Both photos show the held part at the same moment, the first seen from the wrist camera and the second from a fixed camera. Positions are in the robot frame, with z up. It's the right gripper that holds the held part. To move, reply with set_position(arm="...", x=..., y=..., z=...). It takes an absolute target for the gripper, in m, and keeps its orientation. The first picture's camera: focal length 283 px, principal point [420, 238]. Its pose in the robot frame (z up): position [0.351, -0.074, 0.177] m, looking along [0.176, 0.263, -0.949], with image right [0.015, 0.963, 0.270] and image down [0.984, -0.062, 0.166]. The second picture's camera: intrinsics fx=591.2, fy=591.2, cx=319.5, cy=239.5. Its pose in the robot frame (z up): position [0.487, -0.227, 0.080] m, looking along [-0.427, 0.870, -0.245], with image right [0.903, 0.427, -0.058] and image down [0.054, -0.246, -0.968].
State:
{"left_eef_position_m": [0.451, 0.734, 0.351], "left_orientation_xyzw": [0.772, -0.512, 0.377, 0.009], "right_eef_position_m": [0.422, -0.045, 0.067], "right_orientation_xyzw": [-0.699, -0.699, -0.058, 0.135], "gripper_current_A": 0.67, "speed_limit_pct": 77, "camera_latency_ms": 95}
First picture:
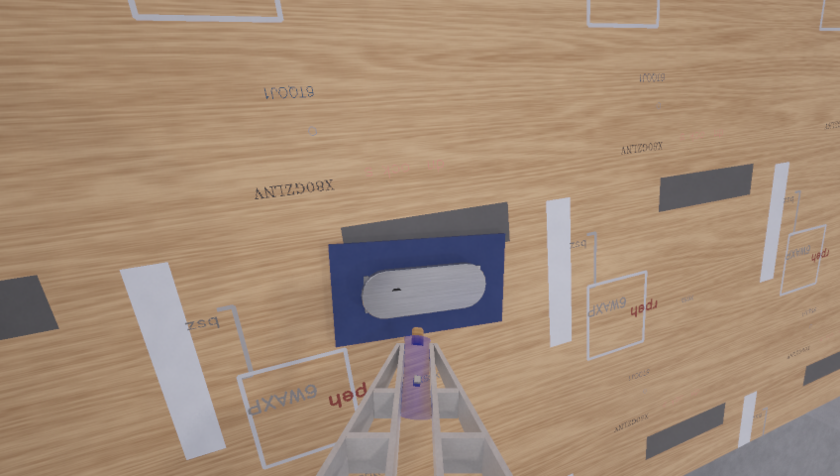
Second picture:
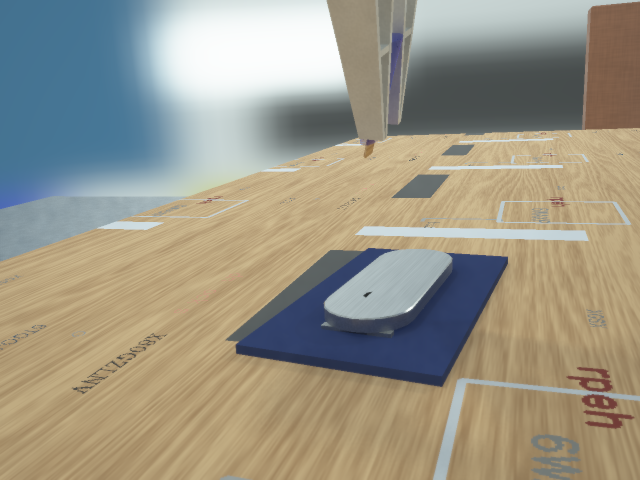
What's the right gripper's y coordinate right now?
-0.045
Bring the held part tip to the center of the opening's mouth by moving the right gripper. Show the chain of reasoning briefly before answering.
Now at [0.422, -0.045, 0.067]
Move by [-0.002, -0.001, -0.049]
x: 0.422 - 0.002 = 0.420
y: -0.045 - 0.001 = -0.046
z: 0.067 - 0.049 = 0.018
Final answer: set_position(arm="right", x=0.420, y=-0.046, z=0.018)
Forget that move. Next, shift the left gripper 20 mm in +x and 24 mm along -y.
set_position(arm="left", x=0.471, y=0.710, z=0.351)
